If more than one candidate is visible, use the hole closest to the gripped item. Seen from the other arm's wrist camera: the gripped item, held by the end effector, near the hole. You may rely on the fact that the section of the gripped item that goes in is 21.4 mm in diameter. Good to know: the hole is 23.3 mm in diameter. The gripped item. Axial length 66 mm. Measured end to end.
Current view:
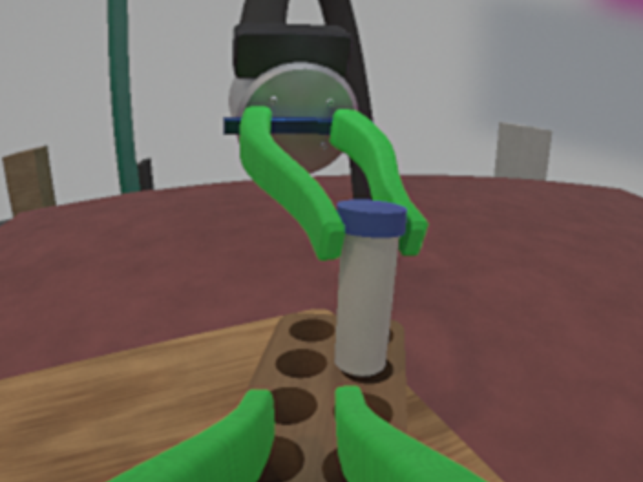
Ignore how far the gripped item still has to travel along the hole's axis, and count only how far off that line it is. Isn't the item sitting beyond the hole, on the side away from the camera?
No
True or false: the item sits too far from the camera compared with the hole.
False
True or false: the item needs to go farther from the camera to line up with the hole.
True
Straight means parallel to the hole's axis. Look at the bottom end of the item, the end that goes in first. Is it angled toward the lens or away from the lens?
toward
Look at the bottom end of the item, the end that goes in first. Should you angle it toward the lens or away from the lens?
away
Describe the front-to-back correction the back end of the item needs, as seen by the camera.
Leaning toward the camera
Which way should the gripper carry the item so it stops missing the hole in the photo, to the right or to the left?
It should carry it to the right.
